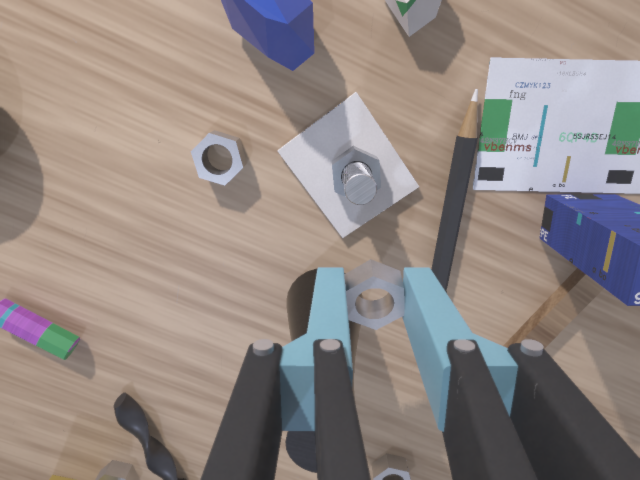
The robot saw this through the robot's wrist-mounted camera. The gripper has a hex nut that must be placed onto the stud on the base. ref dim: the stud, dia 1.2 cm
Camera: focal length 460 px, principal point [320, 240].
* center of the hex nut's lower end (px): [372, 285]
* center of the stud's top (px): [360, 189]
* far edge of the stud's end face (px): [364, 204]
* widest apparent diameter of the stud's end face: 32 px
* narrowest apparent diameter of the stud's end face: 31 px
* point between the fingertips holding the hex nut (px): [372, 291]
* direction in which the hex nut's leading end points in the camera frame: [0.02, -0.50, 0.86]
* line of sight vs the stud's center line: 14°
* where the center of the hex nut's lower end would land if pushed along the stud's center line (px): [367, 265]
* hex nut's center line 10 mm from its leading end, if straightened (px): [375, 298]

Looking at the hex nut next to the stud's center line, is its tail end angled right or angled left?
left

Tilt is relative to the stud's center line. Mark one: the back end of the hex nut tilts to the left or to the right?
left

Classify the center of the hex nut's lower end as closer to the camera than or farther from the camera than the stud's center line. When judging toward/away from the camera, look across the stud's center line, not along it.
farther

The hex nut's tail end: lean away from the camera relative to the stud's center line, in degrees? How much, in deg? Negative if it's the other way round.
10

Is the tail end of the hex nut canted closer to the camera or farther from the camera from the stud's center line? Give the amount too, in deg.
10° farther
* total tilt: 10°
